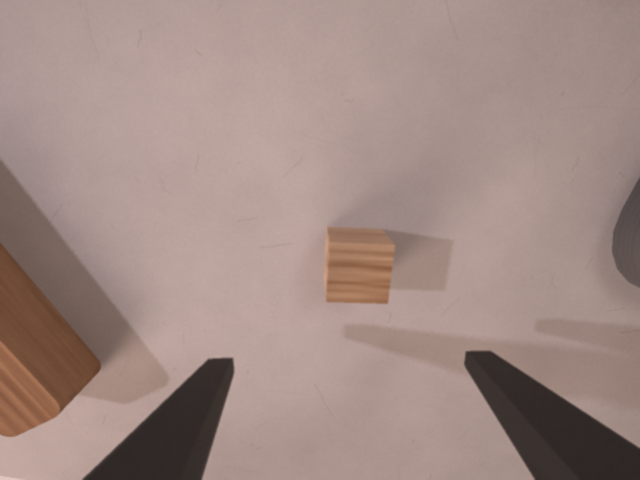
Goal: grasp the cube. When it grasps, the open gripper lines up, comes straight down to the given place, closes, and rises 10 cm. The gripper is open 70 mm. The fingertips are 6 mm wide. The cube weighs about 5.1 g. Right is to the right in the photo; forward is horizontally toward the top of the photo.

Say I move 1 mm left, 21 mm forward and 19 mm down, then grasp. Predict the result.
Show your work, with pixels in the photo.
Open fingertips: (238, 276) and (444, 271)
Their height above the table: 14 mm
Way in: clear.
The fingers overlap it by 7 mm from their tips.
Width at the pads: 20 mm
Once gripped, the pads press on it head-on.
Weight: about 5.1 g
Center of mass: (355, 263), 3 mm horizontally from the middle of where it's gripped
The pads can hold that.
Answer: It's held firmly, and lifts cleanly.
